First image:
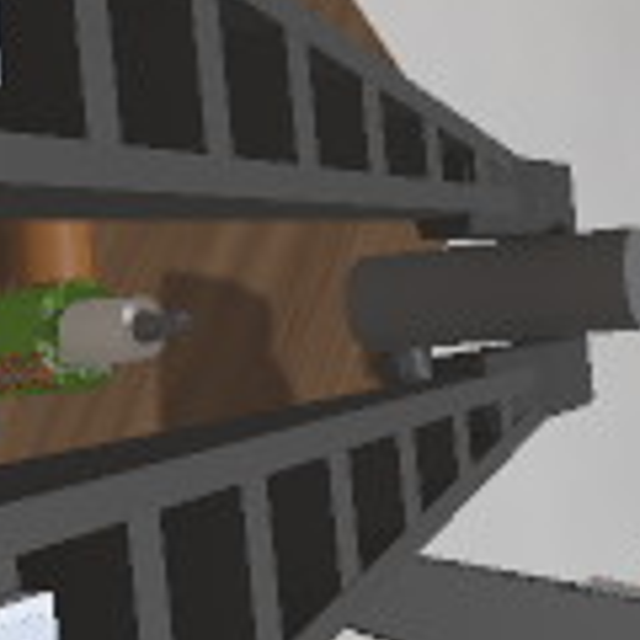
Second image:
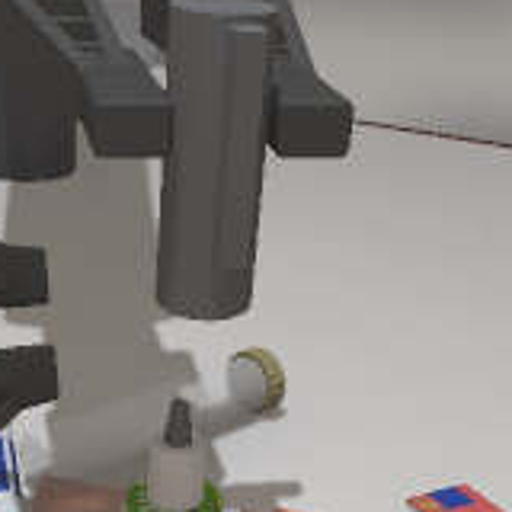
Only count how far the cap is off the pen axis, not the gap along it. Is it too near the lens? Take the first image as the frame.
No

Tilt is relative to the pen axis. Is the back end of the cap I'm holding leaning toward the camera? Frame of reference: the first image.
No.

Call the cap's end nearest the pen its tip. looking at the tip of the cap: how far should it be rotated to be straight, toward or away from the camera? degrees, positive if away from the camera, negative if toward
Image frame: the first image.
+3°
